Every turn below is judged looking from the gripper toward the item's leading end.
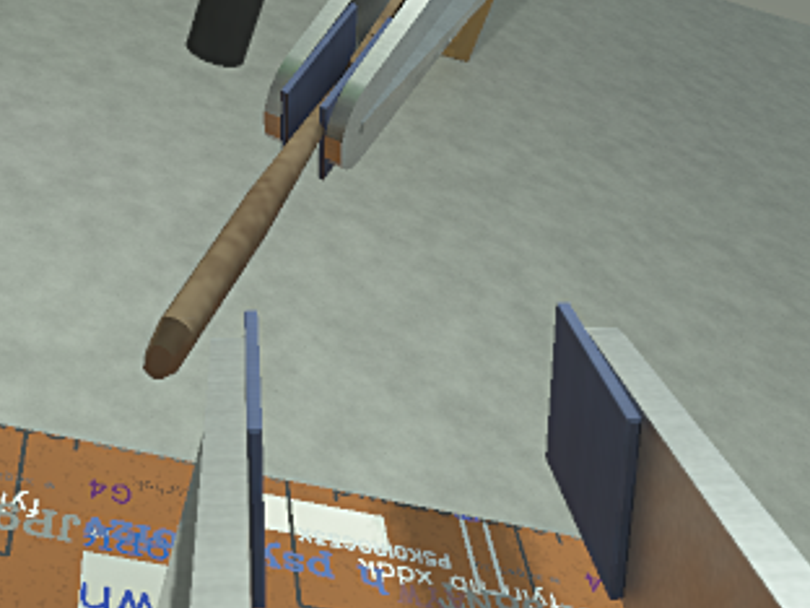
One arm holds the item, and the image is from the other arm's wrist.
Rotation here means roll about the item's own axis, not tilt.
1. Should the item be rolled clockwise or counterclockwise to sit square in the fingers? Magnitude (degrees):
clockwise, 16 degrees
